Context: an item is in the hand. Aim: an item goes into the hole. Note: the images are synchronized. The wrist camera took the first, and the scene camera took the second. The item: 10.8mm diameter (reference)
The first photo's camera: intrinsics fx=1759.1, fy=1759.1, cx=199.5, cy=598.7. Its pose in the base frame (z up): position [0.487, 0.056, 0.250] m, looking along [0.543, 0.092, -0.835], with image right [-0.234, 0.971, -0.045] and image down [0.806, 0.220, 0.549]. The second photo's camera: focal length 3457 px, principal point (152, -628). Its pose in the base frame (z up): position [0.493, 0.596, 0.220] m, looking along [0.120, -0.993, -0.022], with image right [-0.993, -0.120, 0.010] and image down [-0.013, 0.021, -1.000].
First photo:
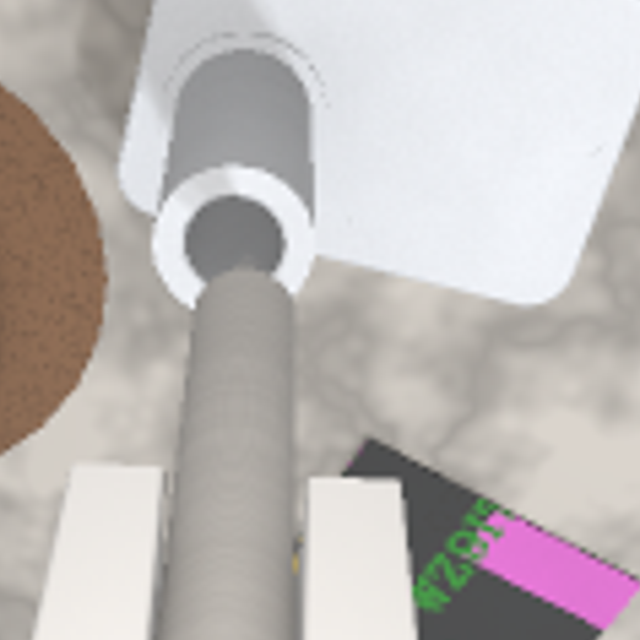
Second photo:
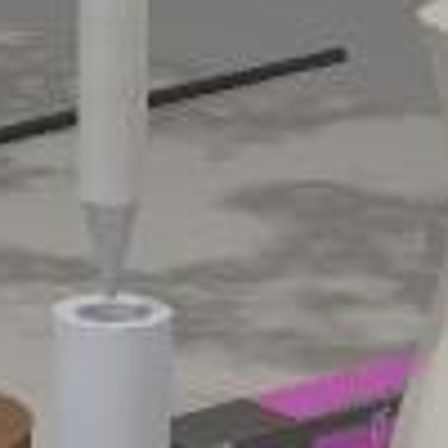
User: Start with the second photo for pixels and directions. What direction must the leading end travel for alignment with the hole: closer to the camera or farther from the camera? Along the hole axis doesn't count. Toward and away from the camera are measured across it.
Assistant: Farther
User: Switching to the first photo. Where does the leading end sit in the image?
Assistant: (248, 257)
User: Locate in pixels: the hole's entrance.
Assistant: (233, 245)
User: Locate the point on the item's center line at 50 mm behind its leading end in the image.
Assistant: (235, 477)
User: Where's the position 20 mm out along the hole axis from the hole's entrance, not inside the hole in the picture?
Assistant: (228, 318)
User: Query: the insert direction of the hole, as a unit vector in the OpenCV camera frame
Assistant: [0.05, -0.55, 0.83]
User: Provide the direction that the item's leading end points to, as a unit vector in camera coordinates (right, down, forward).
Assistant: [0.05, -0.55, 0.83]
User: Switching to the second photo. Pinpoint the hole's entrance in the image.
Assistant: (112, 310)
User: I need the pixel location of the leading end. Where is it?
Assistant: (110, 299)
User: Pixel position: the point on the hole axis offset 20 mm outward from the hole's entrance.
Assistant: (114, 181)
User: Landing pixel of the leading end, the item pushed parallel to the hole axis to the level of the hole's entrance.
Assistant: (110, 313)
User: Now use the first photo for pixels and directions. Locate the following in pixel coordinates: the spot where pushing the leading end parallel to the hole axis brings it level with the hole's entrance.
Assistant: (248, 250)
